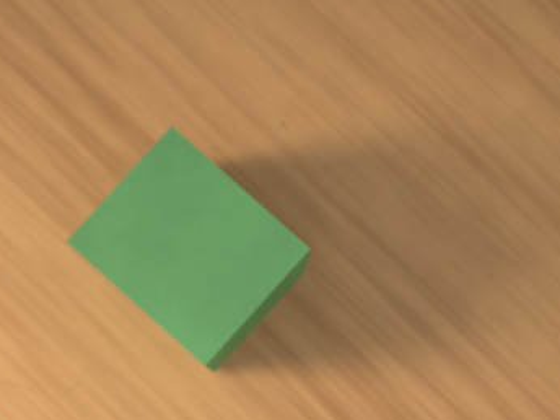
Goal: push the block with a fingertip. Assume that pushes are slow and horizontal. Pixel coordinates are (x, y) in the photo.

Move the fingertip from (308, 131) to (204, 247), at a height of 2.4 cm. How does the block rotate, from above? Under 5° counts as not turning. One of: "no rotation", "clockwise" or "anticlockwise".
no rotation
